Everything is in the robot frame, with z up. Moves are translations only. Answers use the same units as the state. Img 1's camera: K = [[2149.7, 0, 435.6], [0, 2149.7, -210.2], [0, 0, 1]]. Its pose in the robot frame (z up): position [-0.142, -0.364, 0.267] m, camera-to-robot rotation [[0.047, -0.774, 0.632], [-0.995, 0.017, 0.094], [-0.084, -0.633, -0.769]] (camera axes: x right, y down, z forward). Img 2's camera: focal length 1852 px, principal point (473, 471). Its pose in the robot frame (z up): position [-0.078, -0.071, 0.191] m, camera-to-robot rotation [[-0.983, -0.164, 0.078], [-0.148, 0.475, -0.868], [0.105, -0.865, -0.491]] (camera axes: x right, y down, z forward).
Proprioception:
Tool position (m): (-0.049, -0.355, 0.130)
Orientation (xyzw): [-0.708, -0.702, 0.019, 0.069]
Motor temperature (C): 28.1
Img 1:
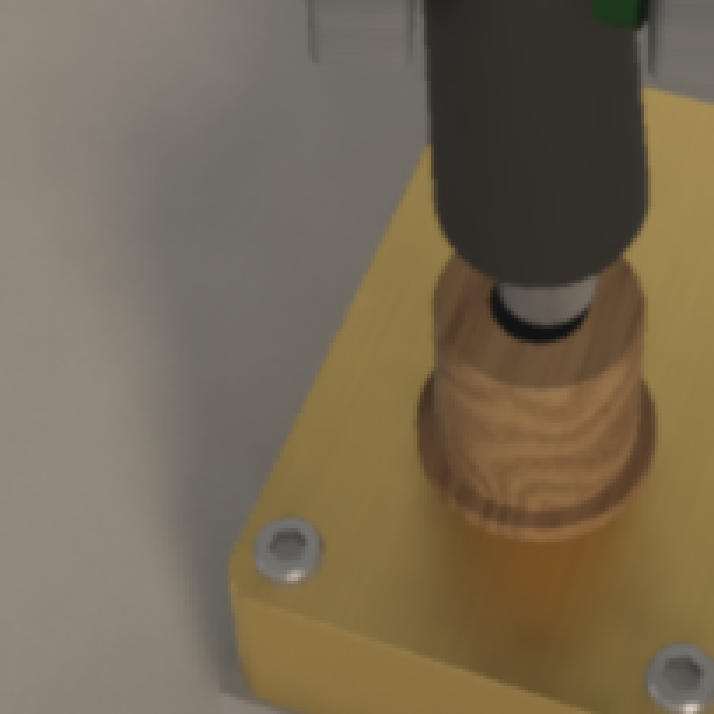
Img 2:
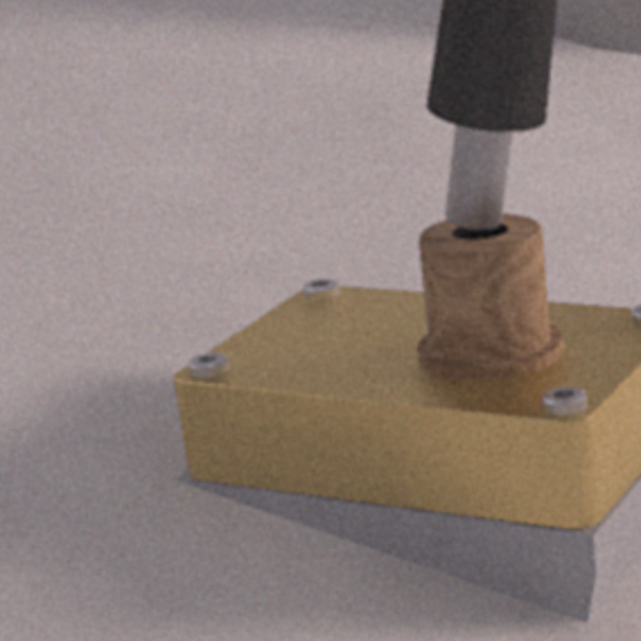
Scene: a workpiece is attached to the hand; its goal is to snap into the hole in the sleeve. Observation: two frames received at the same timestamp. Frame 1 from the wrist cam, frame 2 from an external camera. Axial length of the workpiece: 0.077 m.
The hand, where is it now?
(-0.049, -0.355, 0.130)
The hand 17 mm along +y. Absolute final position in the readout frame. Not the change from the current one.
(-0.049, -0.338, 0.130)
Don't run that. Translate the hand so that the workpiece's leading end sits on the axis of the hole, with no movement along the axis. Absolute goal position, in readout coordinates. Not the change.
(-0.050, -0.354, 0.130)
